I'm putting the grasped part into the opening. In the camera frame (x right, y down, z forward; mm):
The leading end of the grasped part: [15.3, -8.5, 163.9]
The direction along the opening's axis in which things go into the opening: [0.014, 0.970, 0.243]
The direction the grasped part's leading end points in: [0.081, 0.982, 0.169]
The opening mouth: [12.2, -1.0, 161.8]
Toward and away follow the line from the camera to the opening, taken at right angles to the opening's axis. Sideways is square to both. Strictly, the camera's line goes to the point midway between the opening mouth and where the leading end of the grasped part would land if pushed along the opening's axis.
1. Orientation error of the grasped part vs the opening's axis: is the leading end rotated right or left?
Right
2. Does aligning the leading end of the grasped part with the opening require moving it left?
Yes
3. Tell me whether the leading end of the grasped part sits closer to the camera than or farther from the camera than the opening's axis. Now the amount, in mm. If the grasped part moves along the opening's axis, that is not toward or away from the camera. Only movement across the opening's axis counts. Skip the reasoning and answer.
Farther, 4 mm
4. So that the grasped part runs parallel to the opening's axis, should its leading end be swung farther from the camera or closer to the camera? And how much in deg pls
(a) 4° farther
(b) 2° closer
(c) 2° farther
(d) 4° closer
a
